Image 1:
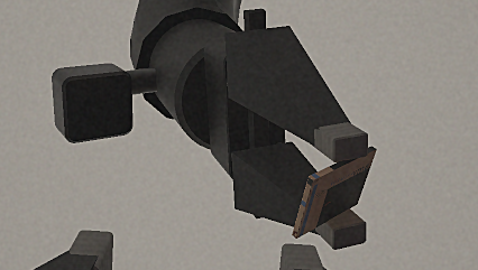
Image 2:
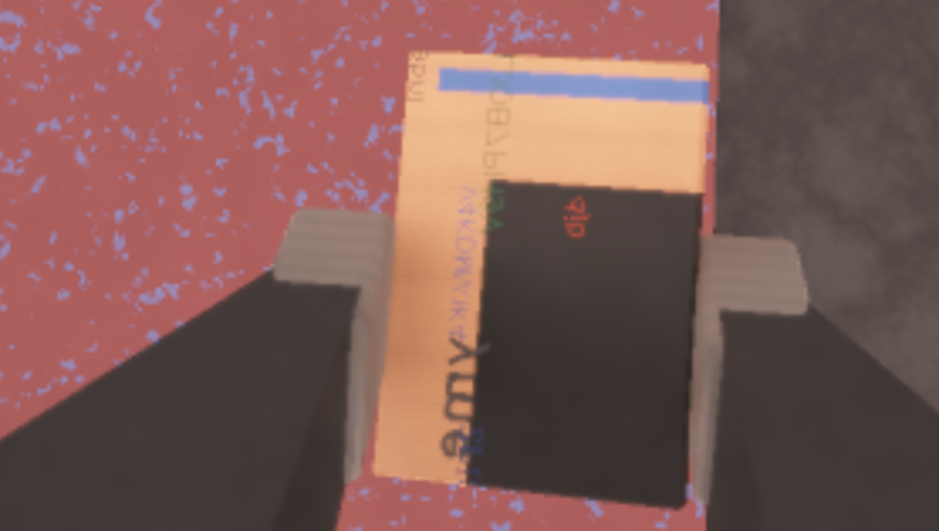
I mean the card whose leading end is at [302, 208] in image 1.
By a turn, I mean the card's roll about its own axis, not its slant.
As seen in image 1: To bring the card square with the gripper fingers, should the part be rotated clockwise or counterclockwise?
counterclockwise
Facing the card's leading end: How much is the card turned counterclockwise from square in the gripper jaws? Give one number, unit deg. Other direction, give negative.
-17.9
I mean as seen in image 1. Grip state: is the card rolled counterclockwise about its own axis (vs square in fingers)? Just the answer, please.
no
